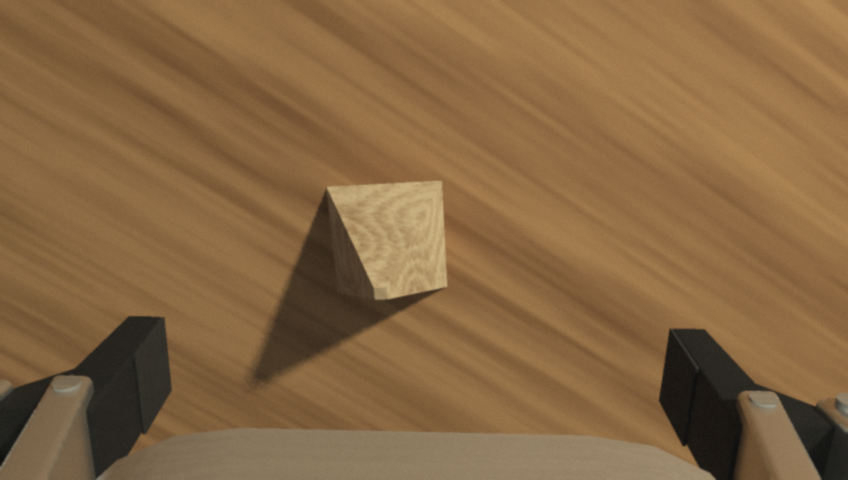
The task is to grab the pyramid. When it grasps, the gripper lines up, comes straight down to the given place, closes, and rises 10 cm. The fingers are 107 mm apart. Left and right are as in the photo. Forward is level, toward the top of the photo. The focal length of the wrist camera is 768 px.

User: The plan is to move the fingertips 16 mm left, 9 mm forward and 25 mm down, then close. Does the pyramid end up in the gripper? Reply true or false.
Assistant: true
